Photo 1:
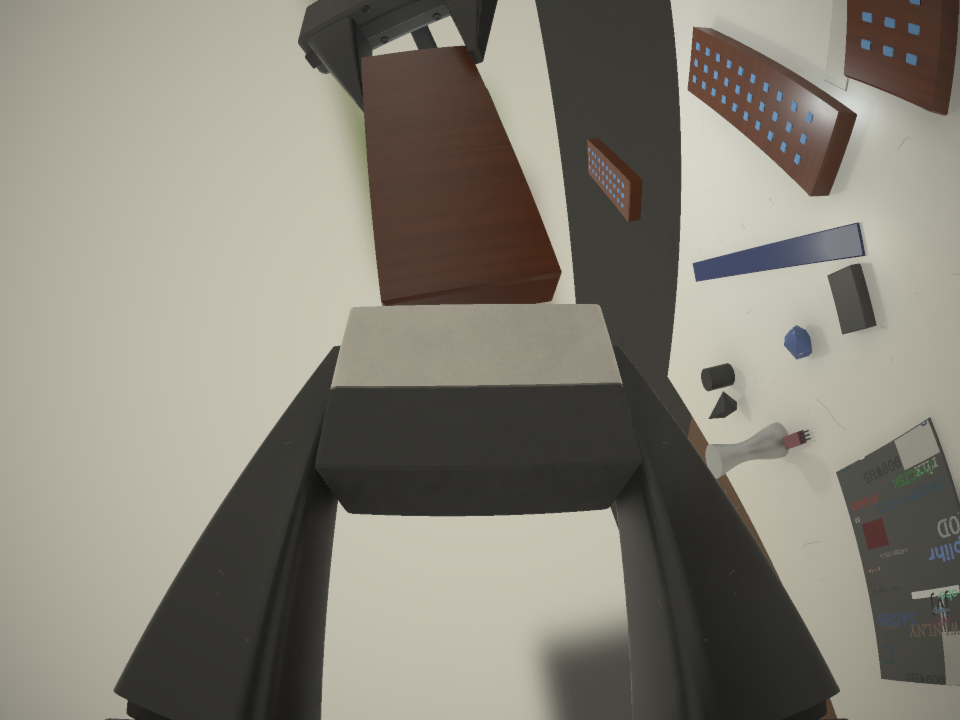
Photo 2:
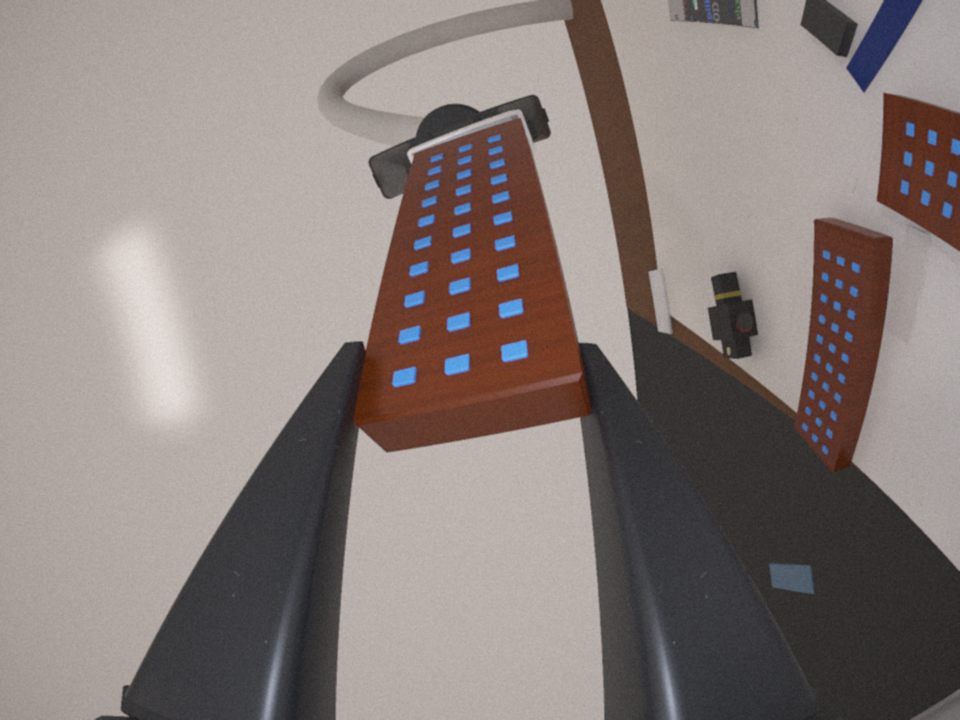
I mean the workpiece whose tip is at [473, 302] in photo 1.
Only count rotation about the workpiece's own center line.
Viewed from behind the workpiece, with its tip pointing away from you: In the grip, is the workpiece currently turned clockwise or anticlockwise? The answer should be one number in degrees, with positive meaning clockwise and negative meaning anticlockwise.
-21
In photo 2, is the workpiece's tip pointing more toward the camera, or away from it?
Away
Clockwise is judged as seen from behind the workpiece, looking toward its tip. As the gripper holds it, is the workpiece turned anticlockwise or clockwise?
Anticlockwise
